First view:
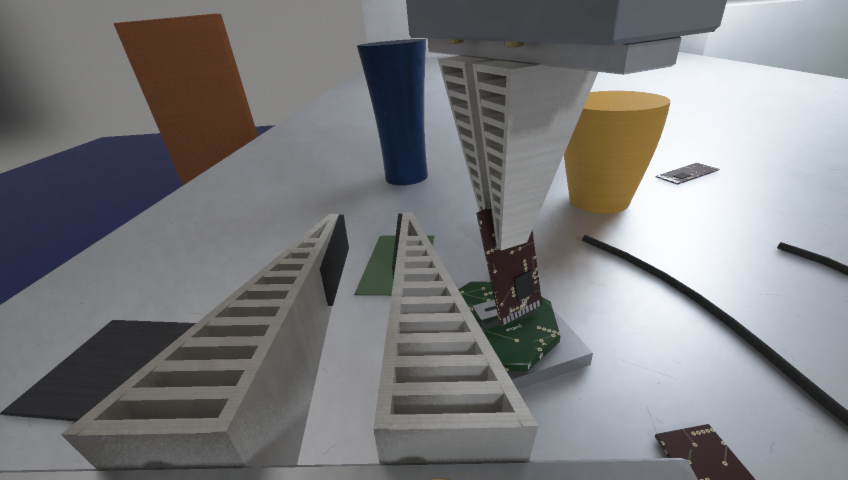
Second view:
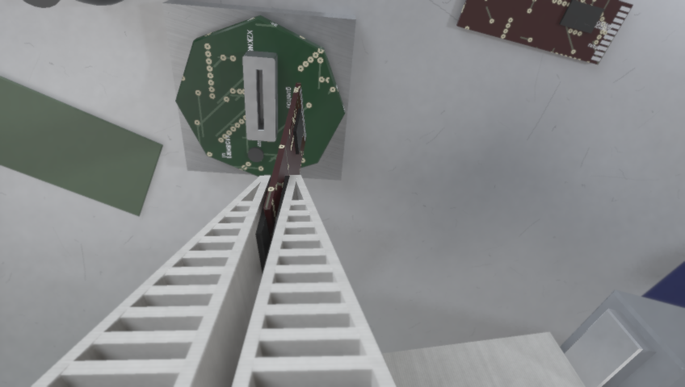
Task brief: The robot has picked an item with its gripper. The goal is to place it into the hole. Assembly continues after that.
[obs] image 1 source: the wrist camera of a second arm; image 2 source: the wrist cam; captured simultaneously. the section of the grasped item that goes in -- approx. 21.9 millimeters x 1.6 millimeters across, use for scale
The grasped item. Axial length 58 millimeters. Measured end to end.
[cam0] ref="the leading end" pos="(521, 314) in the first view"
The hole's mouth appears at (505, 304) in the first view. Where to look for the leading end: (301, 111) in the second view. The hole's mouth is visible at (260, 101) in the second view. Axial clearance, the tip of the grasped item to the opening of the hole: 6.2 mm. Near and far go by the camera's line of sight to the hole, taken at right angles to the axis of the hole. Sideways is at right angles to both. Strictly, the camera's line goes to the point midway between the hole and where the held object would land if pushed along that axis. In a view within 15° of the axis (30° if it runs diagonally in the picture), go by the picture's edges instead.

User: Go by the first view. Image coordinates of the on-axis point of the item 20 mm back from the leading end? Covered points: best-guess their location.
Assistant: (515, 280)
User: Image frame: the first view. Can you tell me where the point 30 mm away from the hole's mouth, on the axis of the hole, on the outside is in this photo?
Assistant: (507, 253)
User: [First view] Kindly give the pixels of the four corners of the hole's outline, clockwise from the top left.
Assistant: (484, 309), (524, 297), (526, 300), (485, 311)
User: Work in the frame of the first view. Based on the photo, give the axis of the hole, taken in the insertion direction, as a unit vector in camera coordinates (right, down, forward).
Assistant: [0.08, 0.87, 0.49]
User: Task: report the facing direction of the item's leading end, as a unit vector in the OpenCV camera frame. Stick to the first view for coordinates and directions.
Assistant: [0.24, 0.84, 0.49]
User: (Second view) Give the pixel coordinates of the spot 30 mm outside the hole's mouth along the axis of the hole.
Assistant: (243, 138)
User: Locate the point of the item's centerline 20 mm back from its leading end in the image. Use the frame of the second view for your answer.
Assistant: (293, 145)
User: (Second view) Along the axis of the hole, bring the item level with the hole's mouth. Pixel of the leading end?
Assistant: (302, 104)
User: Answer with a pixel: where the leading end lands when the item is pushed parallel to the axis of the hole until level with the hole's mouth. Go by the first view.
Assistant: (520, 324)
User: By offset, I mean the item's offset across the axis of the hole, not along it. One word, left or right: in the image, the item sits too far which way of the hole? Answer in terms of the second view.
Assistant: right
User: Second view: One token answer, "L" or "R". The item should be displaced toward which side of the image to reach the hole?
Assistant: L
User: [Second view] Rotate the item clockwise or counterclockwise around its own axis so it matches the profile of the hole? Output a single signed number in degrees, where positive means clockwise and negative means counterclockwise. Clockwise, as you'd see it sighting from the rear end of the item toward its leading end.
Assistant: +6
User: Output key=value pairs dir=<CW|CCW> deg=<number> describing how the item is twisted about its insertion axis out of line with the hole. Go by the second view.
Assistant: dir=CCW deg=6
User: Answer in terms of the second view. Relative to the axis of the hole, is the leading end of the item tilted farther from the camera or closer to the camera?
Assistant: closer
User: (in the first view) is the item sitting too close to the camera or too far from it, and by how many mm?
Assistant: too close to the camera, 13.2 mm
